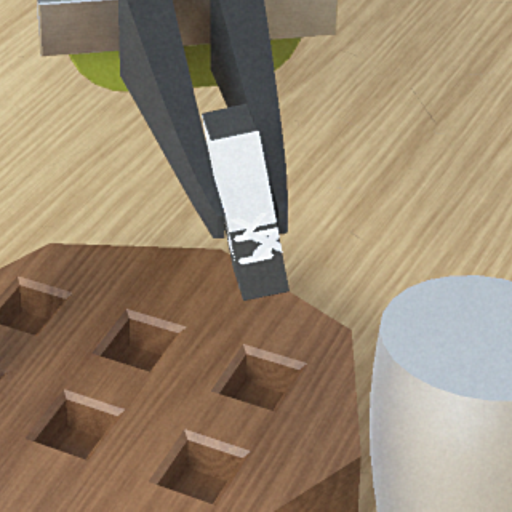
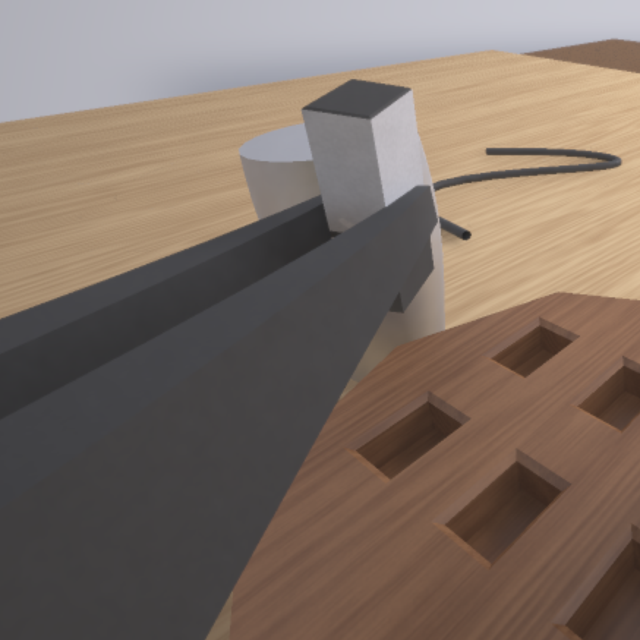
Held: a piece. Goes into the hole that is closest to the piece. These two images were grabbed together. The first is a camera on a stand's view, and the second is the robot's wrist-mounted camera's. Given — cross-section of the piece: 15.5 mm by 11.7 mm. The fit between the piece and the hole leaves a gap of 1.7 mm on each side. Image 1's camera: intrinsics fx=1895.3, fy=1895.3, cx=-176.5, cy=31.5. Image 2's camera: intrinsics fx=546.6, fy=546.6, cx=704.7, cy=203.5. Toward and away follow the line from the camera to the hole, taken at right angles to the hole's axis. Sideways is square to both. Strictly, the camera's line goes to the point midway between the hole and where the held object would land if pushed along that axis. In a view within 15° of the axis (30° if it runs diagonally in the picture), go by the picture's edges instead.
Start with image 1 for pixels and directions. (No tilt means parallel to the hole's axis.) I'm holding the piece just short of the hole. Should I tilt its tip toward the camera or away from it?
Away from the camera.
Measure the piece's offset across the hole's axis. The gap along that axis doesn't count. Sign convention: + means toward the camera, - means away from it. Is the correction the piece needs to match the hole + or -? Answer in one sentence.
The correction is -.
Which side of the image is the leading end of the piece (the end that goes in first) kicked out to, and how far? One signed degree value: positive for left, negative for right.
-10°
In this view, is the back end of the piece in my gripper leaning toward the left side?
Yes
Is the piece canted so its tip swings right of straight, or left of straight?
Right
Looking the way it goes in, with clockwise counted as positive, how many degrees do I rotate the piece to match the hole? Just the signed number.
+32
